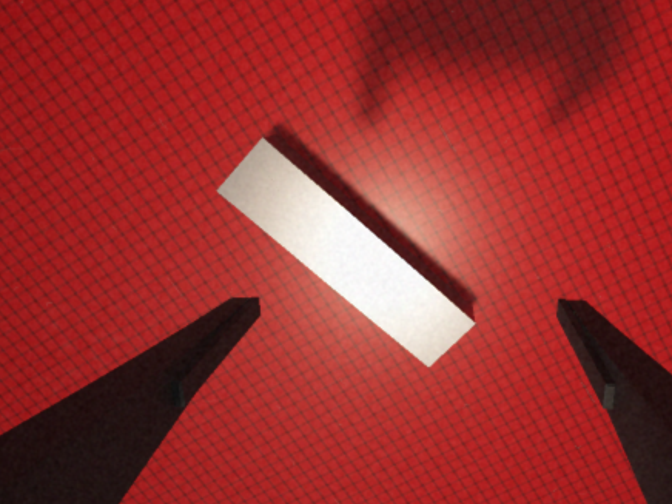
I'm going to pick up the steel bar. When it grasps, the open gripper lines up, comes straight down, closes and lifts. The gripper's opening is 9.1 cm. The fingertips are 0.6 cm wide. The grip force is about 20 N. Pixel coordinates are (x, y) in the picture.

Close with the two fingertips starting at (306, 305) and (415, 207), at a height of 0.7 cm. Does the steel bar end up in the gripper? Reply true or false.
true
